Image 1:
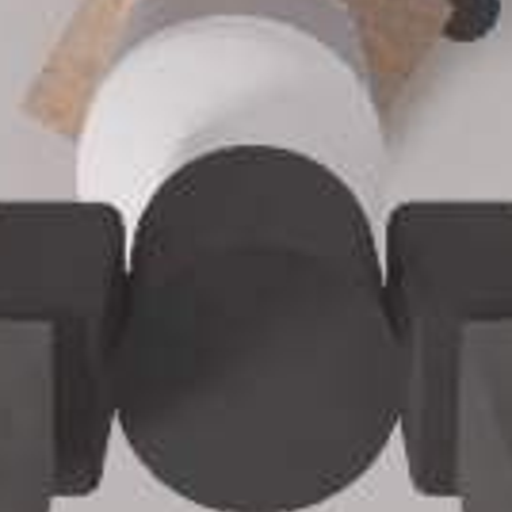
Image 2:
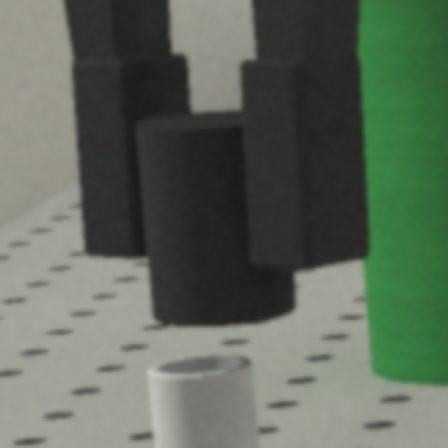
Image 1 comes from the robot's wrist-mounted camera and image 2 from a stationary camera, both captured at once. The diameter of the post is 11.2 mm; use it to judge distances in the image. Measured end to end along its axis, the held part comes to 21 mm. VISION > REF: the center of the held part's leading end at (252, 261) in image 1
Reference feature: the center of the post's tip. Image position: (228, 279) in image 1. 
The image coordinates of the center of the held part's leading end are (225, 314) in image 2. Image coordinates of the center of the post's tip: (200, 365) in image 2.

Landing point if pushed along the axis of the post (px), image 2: (229, 360)
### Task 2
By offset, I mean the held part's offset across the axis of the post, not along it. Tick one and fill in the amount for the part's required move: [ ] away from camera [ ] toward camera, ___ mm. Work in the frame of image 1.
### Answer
Away from camera, 3 mm
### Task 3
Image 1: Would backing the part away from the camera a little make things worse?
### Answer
No
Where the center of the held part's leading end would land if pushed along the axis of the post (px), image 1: (252, 237)
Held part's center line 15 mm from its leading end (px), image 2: (214, 174)
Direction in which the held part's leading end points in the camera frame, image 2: [0.06, 0.97, 0.22]
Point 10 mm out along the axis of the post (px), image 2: (191, 272)
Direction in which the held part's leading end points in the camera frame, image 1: [-0.01, -0.18, 0.98]
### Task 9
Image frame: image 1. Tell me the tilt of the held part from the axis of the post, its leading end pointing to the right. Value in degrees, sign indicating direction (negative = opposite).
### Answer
-1
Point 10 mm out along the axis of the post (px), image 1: (227, 333)
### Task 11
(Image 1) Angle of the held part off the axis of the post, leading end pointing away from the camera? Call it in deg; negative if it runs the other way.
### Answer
0
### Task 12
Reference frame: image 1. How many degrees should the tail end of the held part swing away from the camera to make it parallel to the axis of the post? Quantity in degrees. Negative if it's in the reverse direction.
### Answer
0
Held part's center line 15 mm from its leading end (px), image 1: (256, 345)
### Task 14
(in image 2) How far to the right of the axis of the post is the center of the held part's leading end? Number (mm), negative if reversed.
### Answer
3
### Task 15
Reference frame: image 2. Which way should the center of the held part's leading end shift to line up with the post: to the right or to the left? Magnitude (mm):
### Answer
3 mm left
